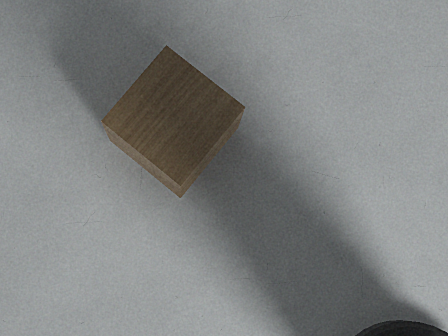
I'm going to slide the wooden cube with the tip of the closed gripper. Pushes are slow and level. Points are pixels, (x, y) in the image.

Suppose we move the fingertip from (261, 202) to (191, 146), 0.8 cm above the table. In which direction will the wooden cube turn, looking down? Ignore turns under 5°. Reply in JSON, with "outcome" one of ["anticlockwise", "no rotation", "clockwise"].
{"outcome": "no rotation"}
